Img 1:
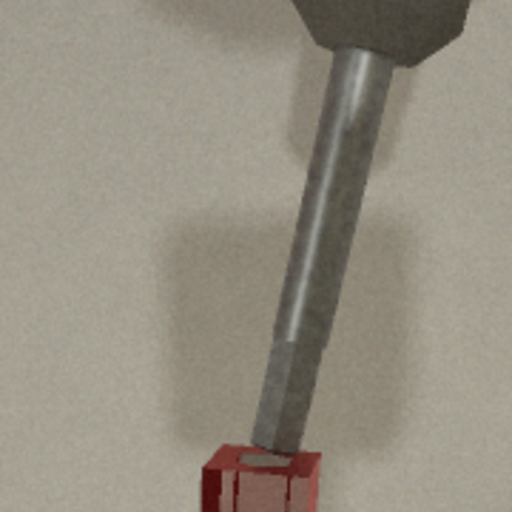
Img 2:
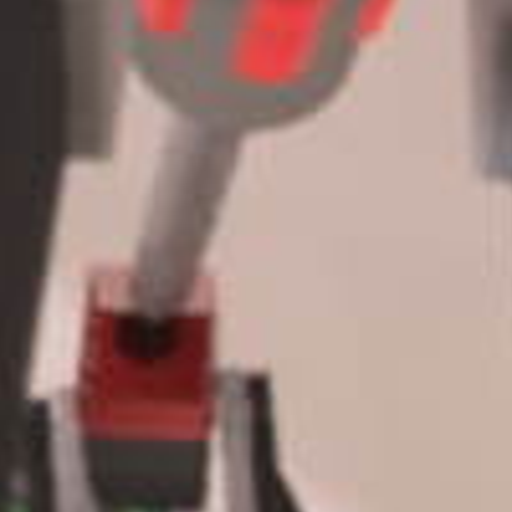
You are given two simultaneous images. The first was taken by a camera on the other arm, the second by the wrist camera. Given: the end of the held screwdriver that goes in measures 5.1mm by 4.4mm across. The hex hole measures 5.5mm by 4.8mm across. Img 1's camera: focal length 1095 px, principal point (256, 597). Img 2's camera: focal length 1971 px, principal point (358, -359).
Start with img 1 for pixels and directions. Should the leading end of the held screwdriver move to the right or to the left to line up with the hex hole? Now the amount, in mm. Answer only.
0.9 mm left
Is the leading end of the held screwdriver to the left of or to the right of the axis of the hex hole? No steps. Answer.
right
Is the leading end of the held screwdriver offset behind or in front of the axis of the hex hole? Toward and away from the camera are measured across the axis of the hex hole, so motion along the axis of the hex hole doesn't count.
behind
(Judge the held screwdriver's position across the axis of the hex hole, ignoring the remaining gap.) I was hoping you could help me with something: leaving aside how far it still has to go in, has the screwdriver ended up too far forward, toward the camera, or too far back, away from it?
back
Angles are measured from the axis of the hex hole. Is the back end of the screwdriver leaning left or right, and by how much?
Right, 9°
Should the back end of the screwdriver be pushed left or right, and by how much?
Left, 9°
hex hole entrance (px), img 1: (263, 460)
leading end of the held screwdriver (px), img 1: (274, 448)
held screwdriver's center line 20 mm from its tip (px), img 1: (326, 225)
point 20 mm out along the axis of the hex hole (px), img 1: (277, 226)
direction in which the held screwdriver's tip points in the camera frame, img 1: [-0.22, 0.92, 0.34]
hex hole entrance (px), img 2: (146, 331)
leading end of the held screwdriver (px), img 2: (158, 289)
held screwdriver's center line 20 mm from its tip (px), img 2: (199, 157)
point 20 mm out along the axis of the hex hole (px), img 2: (137, 206)
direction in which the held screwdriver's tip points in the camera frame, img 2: [-0.21, 0.67, 0.71]
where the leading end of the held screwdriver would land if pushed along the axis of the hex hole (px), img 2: (158, 292)
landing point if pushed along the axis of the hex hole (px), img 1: (274, 453)
